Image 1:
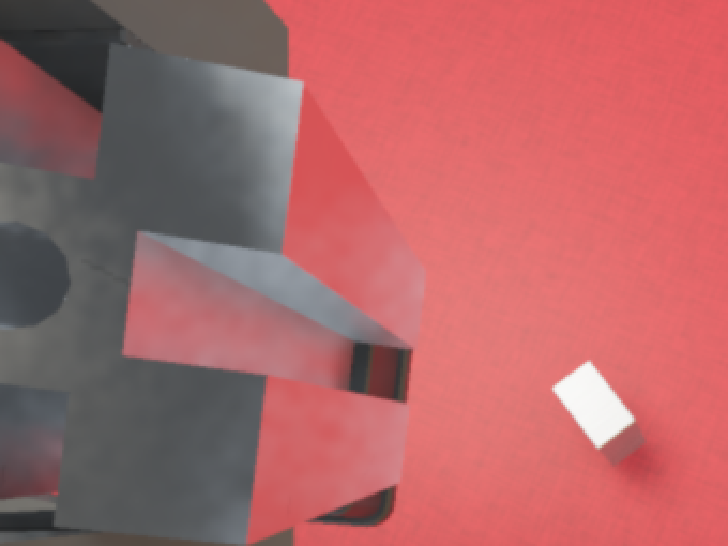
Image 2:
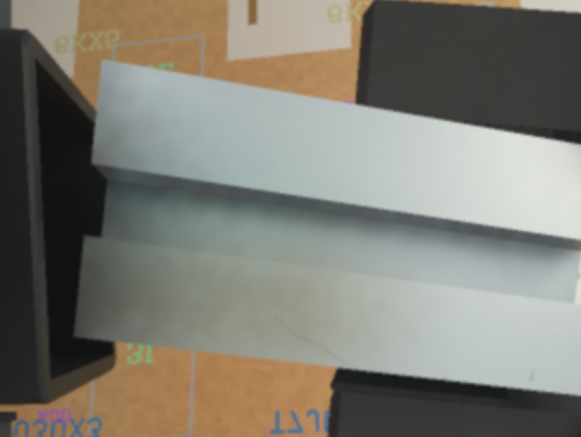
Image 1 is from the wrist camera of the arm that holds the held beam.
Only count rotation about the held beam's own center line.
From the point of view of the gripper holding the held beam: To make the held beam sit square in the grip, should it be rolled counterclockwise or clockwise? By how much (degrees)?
Counterclockwise, 8°
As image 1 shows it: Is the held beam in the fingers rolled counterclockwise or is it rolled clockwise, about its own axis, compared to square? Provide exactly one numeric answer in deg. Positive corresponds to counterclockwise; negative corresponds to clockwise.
-8
